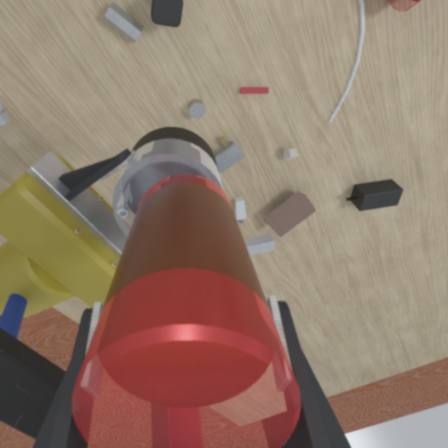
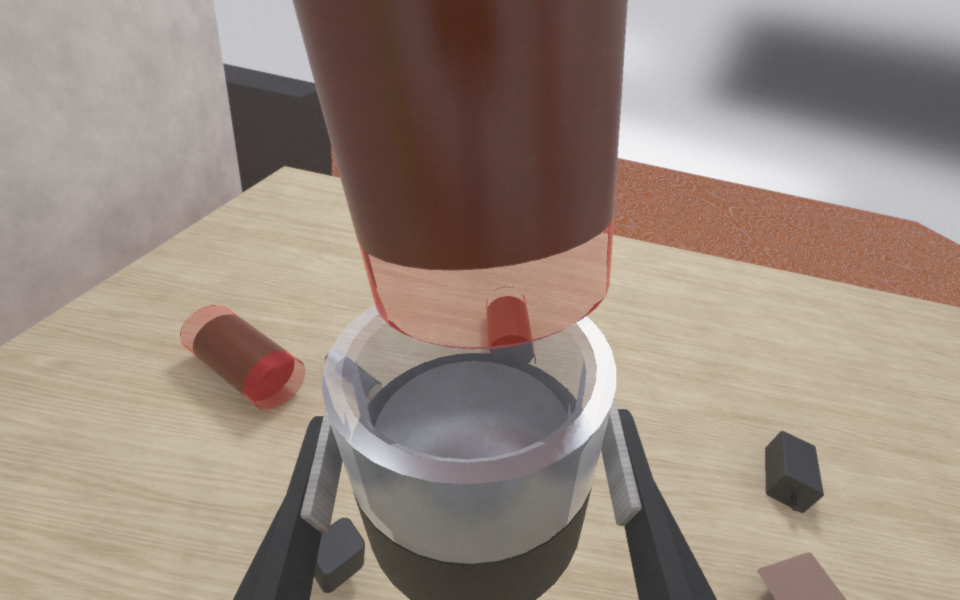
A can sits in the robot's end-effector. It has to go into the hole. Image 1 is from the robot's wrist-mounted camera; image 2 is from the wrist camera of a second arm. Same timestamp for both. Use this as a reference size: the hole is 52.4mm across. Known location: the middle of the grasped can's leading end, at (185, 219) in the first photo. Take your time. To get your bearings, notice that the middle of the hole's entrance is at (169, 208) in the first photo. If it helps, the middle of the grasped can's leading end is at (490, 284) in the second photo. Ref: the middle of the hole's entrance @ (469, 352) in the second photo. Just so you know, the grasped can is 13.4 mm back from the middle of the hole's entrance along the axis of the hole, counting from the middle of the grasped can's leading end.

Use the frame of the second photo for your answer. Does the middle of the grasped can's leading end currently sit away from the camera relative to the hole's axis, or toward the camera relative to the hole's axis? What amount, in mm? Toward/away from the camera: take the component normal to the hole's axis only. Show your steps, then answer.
The second photo: leading end at (490, 284), hole at (469, 352)
The first photo: leading end at (185, 219), hole at (169, 208)
Let g be the gap along the axis, d the offset away from the second photo's camera, and s the offset to the right in the second photo
s ≈ 5.1 mm
In the second photo it looks 14.9 mm out along the axis: 0.75 g + 0.66 d - 0.02 s = 14.9
In the first photo it looks 5.1 mm out along the axis: 0.47 g - 0.6 d + 0.65 s = 5.1
Solving: g = 13.4 mm, d = 7.5 mm
So: Away, 7.5 mm
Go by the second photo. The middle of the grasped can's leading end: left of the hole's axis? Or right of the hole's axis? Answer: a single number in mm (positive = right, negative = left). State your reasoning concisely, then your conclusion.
Leading end at (490, 284), hole at (469, 352)
Gap along the axis ≈ 13.4 mm
Pushed straight in, it lands at (490, 331)
Its miss has a component of 21.5 px right
Scale that way ≈ 4.26 px/mm
Offset = 21.5 / 4.26 = 5.0 mm
So: 5.0
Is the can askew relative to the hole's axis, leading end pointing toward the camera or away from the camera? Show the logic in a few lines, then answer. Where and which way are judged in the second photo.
If it were straight, the can would be seen about 57° from end-on
It's seen about 61° from end-on
Its tail end leans 61 - 57 = 4° away from the camera, so its leading end points toward the camera
So: Toward
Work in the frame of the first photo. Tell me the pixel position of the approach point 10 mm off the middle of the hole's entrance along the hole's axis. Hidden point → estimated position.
(168, 216)
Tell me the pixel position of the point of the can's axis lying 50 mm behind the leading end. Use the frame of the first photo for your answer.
(185, 269)
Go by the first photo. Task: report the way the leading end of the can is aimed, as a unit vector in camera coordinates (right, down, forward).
[0.00, -0.39, 0.92]
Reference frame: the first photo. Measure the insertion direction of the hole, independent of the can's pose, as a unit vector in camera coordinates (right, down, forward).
[0.00, -0.49, 0.87]
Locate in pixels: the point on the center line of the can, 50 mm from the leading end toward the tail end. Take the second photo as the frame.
(463, 17)
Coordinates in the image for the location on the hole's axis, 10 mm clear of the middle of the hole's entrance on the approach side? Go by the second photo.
(468, 317)
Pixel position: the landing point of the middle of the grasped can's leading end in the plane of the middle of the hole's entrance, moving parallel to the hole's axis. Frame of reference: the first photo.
(184, 207)
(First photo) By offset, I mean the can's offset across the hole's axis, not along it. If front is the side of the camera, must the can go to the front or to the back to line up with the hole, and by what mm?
To the back, 0.9 mm.
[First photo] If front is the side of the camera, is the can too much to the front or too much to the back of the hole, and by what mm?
Too much to the front, 0.9 mm.
